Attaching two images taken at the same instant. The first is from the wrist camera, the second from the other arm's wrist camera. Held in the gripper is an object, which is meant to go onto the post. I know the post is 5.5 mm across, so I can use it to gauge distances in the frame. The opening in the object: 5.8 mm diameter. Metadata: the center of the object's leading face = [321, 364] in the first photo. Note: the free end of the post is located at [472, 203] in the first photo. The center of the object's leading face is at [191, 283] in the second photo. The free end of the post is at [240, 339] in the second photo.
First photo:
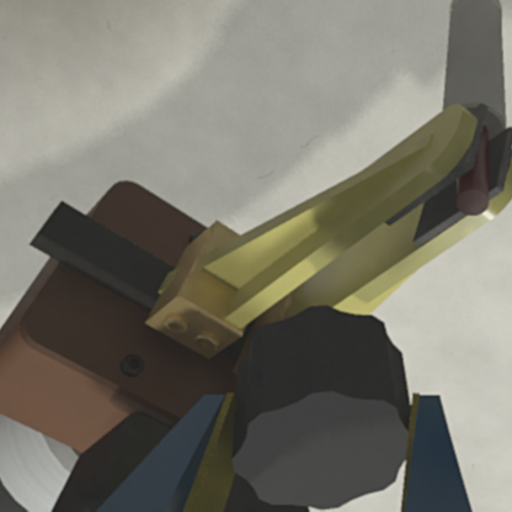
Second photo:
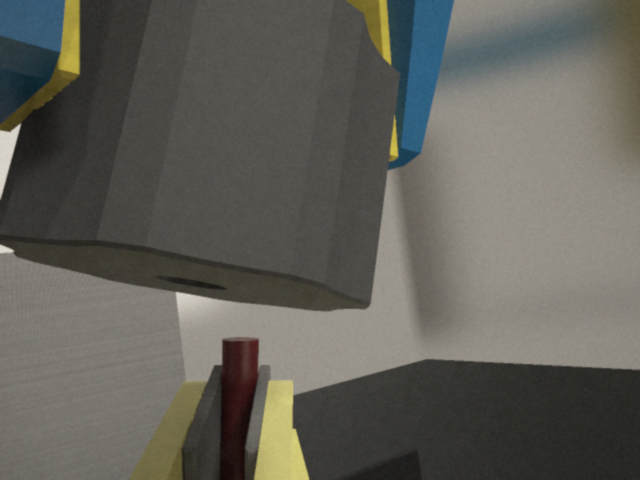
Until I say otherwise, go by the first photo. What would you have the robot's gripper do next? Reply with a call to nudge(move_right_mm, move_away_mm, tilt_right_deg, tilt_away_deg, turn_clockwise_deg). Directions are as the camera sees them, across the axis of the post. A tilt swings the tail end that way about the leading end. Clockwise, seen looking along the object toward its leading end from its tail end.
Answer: nudge(22.4, -33.4, -11, 2, 0)
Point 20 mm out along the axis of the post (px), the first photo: [471, 282]
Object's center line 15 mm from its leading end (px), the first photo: [325, 431]
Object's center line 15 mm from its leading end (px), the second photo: [224, 112]
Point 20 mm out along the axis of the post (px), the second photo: [242, 208]
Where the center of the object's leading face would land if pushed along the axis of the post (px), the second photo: [189, 394]
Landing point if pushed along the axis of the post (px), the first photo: [329, 329]

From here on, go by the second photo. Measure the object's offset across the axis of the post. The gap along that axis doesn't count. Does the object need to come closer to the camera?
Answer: No.

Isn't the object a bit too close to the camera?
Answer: Yes
